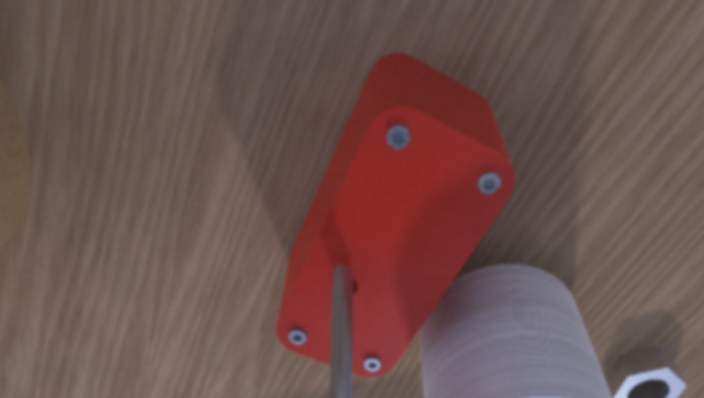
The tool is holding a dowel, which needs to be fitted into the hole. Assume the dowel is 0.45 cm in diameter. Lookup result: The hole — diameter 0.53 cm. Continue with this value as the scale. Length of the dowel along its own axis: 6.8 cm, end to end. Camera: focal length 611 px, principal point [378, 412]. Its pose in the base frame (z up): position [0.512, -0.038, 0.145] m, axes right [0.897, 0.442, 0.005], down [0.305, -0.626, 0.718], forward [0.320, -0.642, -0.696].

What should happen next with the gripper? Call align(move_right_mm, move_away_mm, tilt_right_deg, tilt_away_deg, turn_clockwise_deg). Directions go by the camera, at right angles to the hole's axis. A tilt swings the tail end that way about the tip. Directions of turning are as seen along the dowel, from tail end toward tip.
align(0.8, 5.2, -2, -19, 0)

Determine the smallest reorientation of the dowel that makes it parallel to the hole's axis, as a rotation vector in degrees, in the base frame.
[-17, -9, 0]

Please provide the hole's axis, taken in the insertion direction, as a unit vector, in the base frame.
[0.00, 0.00, -1.00]

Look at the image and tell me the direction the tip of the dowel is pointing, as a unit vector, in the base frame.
[-0.15, 0.29, -0.94]

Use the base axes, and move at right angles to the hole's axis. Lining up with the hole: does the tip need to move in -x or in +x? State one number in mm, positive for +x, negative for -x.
2.7

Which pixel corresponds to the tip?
[342, 269]

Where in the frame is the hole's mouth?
[345, 287]

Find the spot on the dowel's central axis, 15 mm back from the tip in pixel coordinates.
[341, 329]

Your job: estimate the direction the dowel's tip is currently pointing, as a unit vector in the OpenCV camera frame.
[-0.01, -0.91, 0.42]

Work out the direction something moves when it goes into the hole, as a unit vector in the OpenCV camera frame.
[0.00, -0.72, 0.70]

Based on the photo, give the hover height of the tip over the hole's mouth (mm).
1.2
